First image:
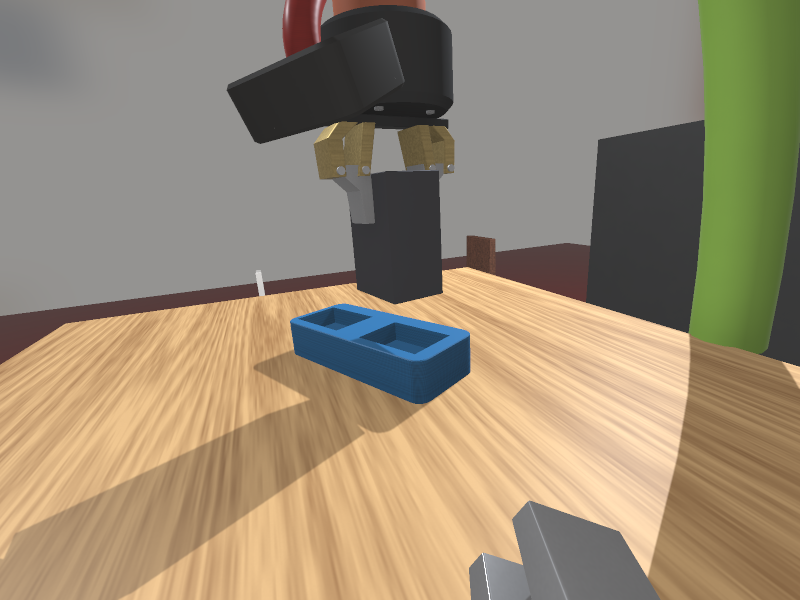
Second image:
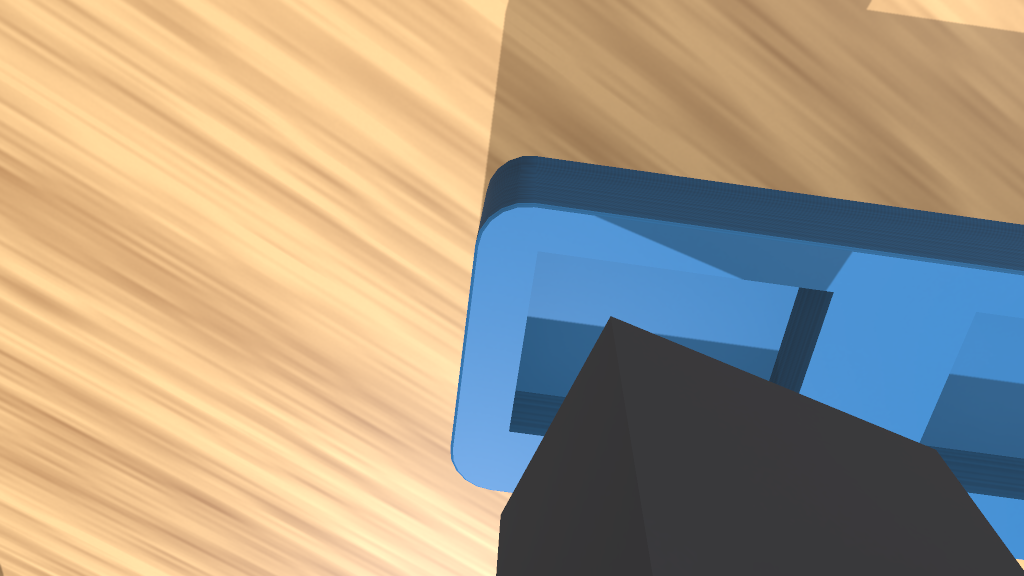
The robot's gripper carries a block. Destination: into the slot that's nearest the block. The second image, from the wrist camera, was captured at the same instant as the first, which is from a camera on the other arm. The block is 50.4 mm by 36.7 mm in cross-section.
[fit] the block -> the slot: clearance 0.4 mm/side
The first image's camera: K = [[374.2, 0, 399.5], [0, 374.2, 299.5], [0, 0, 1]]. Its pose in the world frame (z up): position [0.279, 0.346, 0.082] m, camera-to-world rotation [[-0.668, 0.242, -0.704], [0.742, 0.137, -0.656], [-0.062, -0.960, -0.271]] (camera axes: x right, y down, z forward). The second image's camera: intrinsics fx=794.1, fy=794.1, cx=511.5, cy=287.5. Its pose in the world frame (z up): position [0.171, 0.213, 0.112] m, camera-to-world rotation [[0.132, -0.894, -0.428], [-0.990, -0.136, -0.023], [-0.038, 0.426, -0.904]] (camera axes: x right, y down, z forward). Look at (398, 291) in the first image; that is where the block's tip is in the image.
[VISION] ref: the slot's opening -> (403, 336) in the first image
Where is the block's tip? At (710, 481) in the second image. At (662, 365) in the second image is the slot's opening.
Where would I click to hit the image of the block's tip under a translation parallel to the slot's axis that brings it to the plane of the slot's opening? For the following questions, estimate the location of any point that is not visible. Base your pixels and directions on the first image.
(400, 335)
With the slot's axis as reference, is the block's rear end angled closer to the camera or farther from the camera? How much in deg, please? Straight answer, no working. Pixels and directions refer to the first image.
0.0°
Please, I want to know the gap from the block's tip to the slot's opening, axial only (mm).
31.7 mm
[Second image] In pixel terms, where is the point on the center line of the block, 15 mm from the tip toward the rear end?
(732, 557)
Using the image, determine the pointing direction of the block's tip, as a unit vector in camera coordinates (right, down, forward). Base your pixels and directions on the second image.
[0.04, -0.43, 0.90]
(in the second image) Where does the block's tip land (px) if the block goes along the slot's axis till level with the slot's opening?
(677, 368)
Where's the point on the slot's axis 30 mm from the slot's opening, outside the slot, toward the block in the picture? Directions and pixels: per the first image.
(401, 294)
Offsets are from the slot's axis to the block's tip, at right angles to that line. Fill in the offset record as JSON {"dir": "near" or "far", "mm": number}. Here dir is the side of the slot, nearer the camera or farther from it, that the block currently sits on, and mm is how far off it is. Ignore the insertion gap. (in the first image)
{"dir": "far", "mm": 1.9}
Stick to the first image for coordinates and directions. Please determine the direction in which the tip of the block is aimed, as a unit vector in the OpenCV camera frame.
[0.06, 0.96, 0.27]
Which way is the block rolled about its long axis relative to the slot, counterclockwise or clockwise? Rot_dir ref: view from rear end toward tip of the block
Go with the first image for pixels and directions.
clockwise
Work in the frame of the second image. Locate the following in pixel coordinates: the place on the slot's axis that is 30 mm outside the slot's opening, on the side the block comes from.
(690, 470)
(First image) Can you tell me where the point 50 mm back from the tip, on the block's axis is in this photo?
(393, 216)
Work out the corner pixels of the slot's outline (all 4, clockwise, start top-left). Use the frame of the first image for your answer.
(358, 337), (394, 322), (449, 335), (414, 354)
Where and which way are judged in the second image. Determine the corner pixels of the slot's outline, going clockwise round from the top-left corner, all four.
(537, 251), (833, 292), (773, 466), (508, 431)
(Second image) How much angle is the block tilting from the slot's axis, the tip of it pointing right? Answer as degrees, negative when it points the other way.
0.0
